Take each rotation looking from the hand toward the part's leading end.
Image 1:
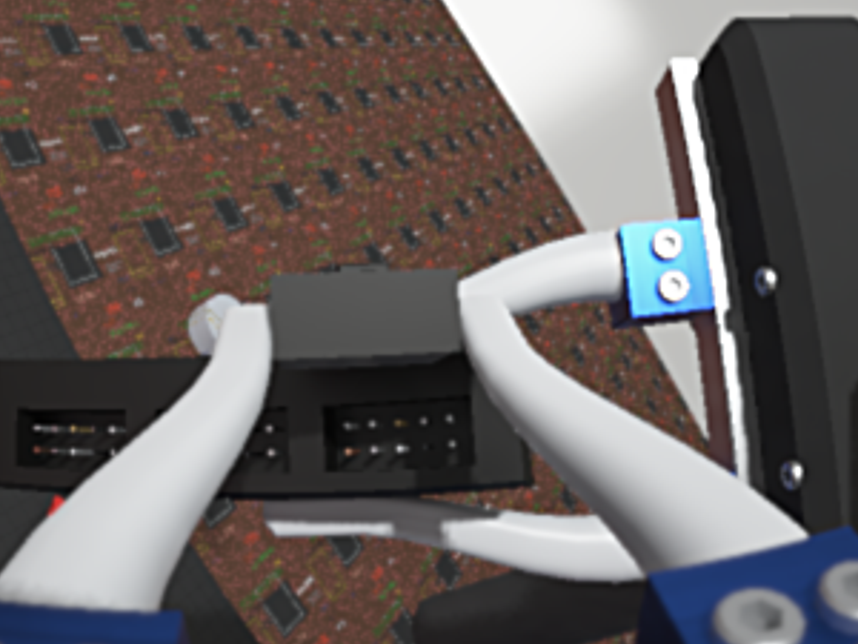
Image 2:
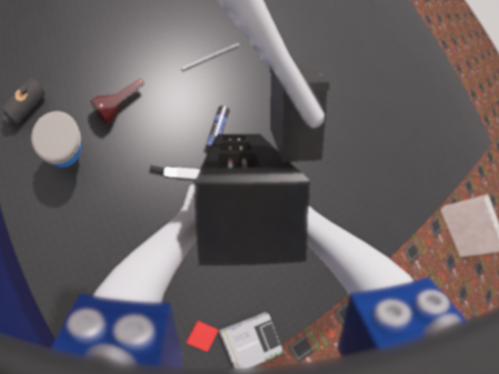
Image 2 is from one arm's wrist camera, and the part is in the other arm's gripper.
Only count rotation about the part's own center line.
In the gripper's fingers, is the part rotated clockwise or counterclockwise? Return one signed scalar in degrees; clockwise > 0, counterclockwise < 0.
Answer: 0
